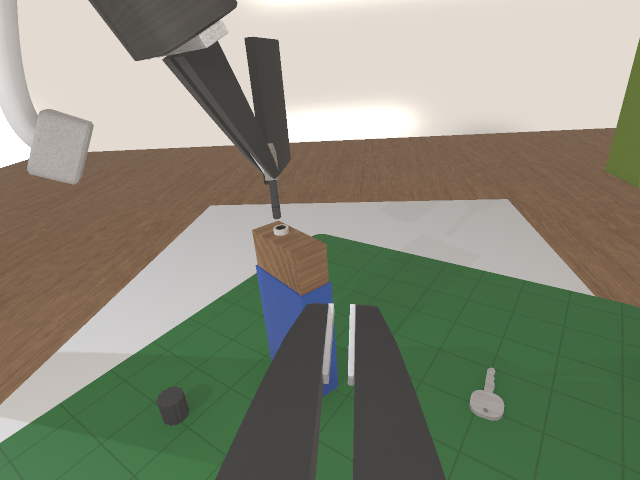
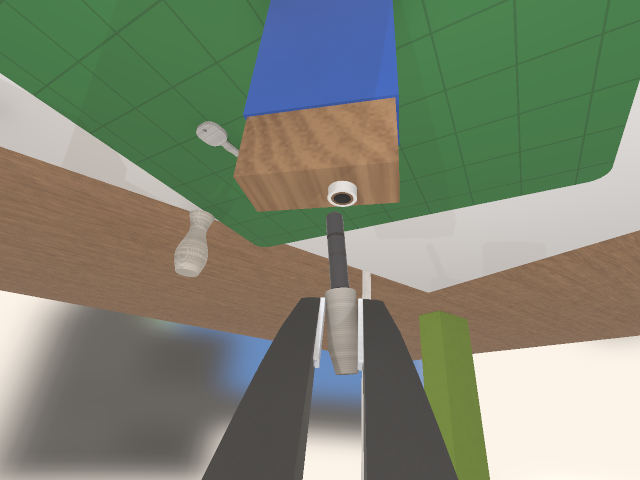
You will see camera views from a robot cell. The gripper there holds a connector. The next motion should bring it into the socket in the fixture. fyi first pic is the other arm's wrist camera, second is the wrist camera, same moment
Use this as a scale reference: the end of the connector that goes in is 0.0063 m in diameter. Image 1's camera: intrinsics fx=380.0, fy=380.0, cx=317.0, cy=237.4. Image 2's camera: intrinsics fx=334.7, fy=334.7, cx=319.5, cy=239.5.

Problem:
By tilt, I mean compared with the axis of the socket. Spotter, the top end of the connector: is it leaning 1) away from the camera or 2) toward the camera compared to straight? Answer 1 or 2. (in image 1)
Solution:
1
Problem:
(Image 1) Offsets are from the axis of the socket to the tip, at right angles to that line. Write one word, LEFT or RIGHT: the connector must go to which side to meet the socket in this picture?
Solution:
RIGHT
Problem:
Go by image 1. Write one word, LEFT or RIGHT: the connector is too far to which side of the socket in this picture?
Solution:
LEFT
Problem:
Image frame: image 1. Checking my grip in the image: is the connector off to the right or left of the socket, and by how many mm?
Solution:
Left, 1.8 mm
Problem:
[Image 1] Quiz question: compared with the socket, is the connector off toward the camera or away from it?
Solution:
Toward it
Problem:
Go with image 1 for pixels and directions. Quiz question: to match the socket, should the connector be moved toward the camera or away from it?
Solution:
Away from it
